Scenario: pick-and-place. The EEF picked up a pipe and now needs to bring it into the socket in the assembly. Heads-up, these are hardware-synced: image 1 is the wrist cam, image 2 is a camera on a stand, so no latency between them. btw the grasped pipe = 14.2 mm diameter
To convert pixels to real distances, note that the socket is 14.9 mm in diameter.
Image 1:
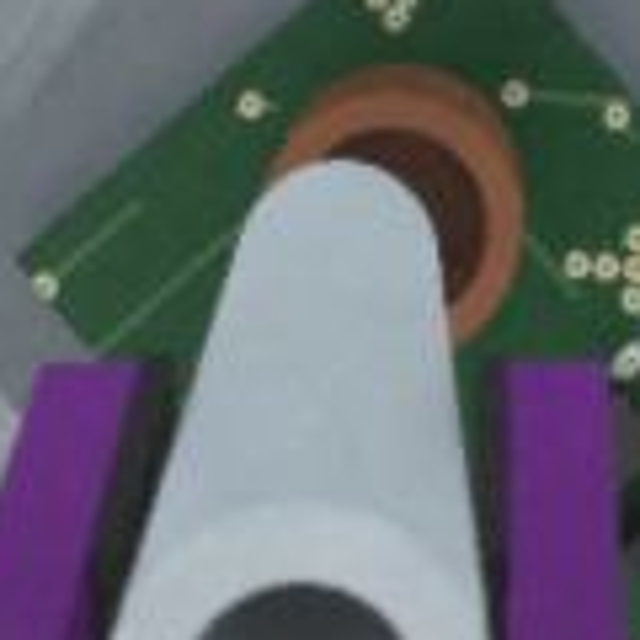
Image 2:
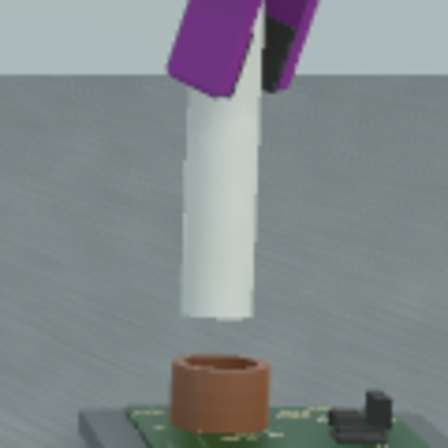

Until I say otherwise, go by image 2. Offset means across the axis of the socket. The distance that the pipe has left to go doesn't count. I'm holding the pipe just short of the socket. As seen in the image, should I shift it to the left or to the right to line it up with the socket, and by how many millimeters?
To the right, 2 mm

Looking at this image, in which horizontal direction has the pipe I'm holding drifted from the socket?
To the left.

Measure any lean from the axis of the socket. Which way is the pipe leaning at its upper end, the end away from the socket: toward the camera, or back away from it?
Back away from it

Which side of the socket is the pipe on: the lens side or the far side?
the lens side

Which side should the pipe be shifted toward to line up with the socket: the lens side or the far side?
the far side
